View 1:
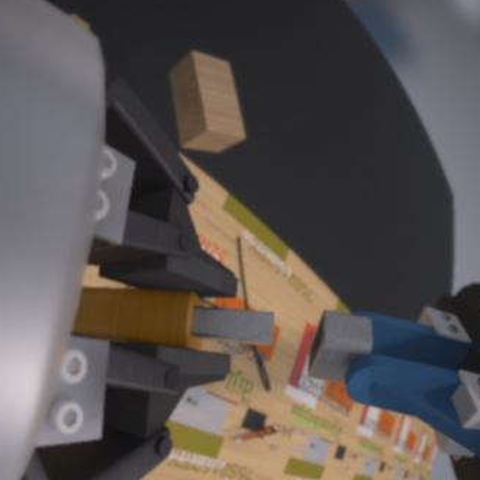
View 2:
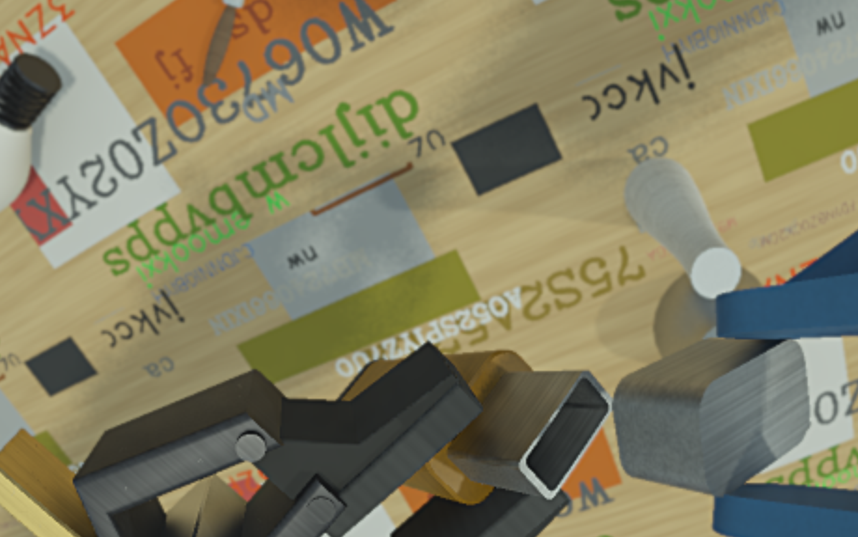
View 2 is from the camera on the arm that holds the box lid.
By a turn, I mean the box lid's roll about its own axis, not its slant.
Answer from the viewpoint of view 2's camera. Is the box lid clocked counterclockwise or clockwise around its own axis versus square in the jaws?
Counterclockwise
